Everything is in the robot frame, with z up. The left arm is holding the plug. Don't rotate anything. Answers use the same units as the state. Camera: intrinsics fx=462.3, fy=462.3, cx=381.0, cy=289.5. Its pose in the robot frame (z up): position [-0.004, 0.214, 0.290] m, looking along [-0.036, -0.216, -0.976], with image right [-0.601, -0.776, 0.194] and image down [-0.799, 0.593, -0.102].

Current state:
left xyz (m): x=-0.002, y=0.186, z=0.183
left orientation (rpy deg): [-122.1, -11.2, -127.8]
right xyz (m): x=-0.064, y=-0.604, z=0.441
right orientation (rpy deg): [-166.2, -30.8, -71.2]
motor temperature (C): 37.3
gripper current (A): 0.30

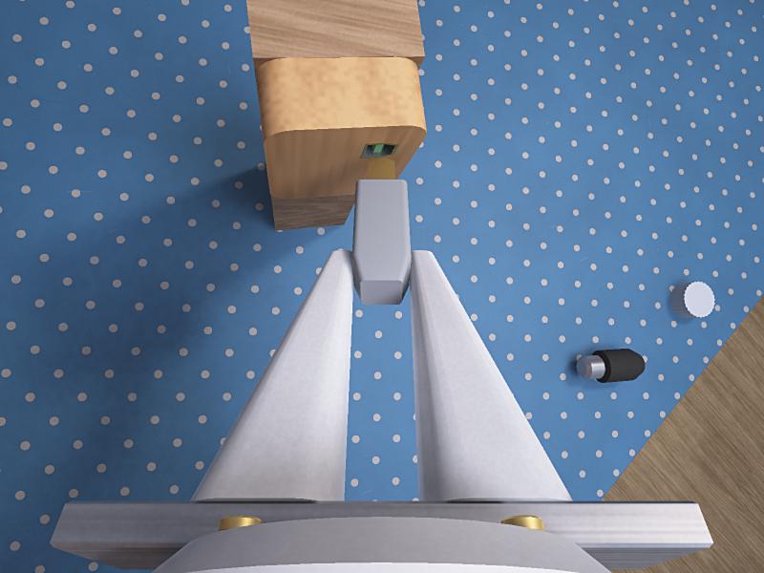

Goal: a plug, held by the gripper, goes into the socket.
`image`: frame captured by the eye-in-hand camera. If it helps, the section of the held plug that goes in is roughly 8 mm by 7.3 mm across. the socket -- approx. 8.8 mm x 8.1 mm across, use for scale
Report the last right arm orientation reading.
[-166.2, -30.8, -71.2]
